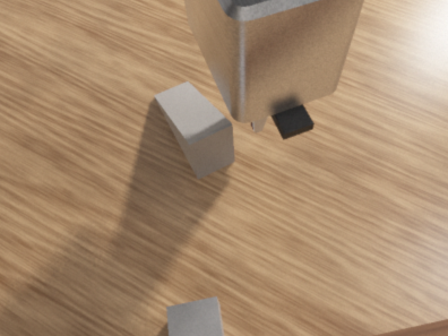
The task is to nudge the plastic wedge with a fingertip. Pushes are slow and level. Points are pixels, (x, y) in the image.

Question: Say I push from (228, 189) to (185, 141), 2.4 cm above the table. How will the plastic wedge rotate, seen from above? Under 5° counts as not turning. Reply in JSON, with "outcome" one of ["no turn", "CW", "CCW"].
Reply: {"outcome": "CW"}
